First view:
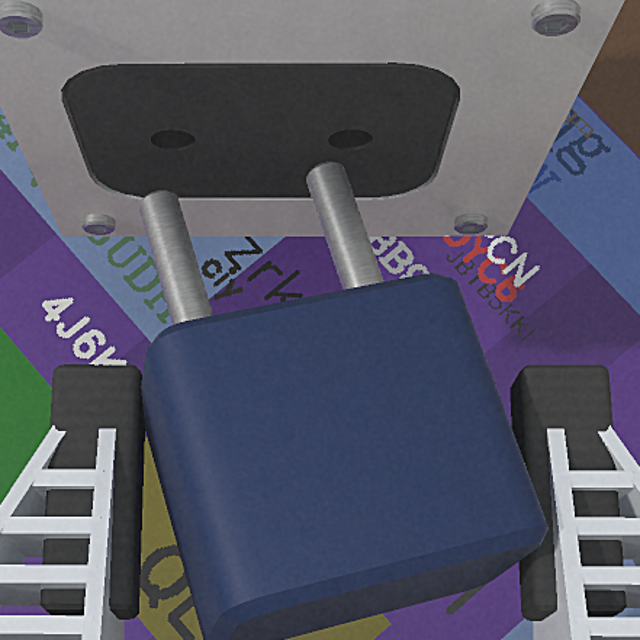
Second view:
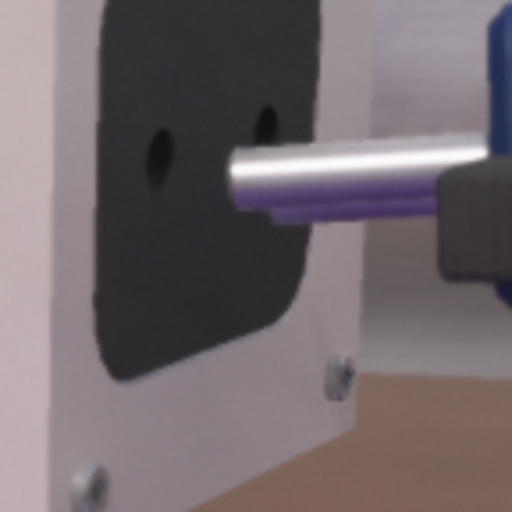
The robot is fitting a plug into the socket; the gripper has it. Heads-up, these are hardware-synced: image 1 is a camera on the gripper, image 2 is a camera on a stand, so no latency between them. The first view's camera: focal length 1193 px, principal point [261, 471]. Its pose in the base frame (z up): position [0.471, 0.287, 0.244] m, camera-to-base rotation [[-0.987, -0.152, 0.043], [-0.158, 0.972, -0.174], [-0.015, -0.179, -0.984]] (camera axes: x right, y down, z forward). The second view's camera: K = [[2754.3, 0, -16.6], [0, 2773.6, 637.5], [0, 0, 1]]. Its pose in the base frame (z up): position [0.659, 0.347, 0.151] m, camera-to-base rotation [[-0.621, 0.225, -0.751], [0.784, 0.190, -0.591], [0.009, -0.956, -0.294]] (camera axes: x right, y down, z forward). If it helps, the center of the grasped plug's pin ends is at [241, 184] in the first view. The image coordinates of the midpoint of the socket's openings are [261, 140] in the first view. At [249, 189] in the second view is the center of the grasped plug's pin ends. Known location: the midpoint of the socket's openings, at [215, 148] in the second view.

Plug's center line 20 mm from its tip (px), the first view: [294, 348]

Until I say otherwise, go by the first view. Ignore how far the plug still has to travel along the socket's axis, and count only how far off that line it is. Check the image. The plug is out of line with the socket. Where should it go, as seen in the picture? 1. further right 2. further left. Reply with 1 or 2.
1
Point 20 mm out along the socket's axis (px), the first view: [260, 319]
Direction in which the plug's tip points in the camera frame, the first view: [-0.28, -0.92, 0.28]

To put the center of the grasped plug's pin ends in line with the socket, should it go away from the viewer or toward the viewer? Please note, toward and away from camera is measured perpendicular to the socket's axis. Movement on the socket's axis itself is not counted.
Toward
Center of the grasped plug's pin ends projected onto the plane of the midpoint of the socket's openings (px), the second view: [202, 185]

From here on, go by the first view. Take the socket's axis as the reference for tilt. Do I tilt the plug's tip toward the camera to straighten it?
Yes.

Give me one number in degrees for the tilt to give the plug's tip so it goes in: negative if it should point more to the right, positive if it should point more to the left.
-16°

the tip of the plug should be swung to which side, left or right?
right
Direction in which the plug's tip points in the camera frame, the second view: [-0.97, 0.02, 0.24]

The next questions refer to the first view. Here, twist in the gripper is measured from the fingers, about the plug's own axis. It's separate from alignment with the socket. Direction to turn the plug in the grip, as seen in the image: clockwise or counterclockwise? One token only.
counterclockwise
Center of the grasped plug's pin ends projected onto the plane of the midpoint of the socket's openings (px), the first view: [242, 150]

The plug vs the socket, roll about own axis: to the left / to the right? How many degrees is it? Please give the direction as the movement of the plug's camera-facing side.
11° right
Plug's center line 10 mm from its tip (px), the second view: [382, 181]
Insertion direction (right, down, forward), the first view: [0.00, -0.98, 0.18]
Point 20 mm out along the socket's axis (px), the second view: [465, 167]
